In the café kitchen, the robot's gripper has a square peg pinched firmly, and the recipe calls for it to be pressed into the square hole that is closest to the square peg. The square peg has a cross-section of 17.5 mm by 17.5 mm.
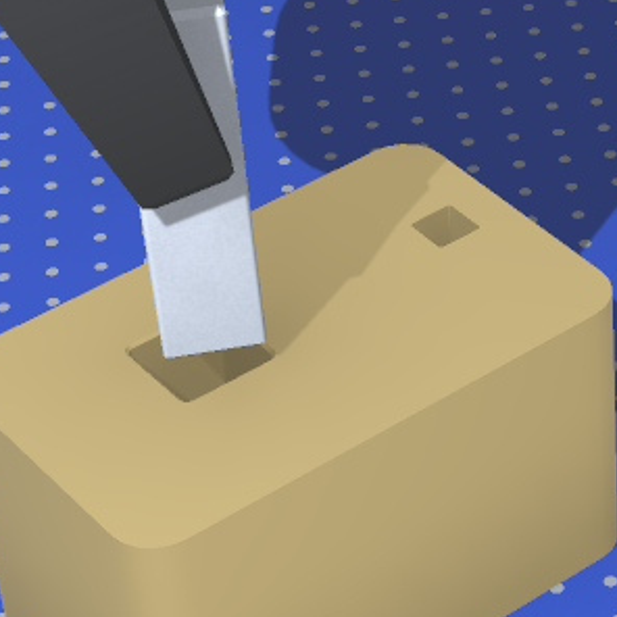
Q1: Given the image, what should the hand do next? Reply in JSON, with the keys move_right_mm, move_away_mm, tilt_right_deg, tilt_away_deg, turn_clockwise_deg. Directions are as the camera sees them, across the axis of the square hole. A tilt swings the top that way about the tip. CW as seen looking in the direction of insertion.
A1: {"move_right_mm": -2.4, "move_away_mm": -1.4, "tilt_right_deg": 0, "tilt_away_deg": 0, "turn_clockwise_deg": -27}
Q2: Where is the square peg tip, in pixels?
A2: (210, 323)
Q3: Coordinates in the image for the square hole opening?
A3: (200, 352)
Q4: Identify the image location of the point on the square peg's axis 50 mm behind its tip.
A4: (176, 83)
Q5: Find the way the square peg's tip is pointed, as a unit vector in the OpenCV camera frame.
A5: [0.00, 0.76, 0.65]
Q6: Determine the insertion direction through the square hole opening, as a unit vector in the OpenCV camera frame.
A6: [0.00, 0.76, 0.65]
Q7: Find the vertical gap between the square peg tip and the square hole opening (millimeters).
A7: 4.7 mm
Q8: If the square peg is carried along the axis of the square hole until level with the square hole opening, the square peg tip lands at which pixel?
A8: (213, 344)
